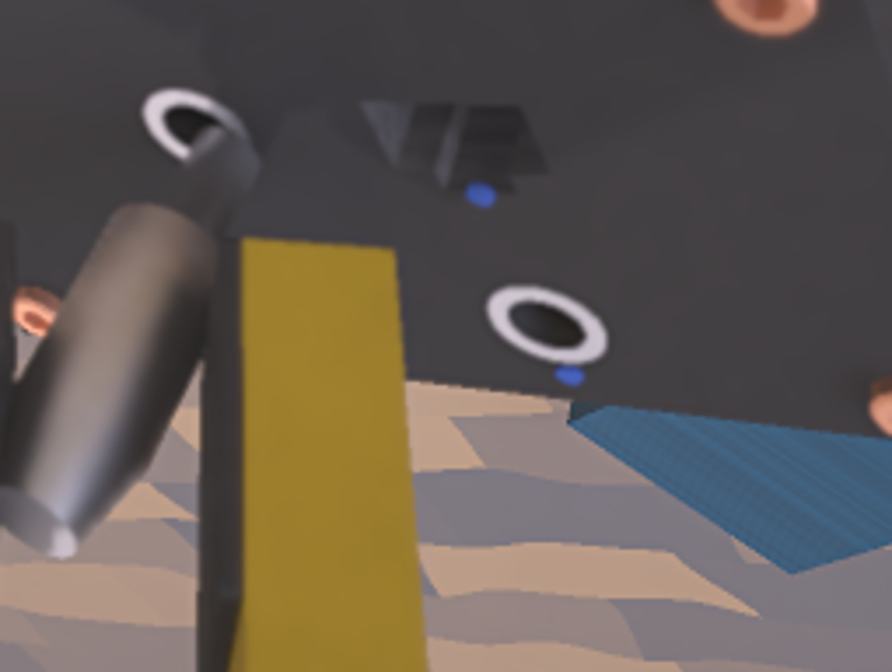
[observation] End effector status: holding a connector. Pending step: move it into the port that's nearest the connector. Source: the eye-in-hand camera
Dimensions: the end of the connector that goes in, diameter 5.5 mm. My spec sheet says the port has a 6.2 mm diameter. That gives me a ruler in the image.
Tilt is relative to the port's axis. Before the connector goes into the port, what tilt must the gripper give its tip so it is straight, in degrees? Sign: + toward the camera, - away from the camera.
+2°
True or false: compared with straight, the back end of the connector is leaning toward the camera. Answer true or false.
true
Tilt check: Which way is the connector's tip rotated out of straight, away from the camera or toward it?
The tip is rotated 2° away from the camera.
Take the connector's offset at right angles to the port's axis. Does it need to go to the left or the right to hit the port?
left
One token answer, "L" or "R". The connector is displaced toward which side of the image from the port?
R
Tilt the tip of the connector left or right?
Left
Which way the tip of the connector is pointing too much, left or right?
It points too much to the right.
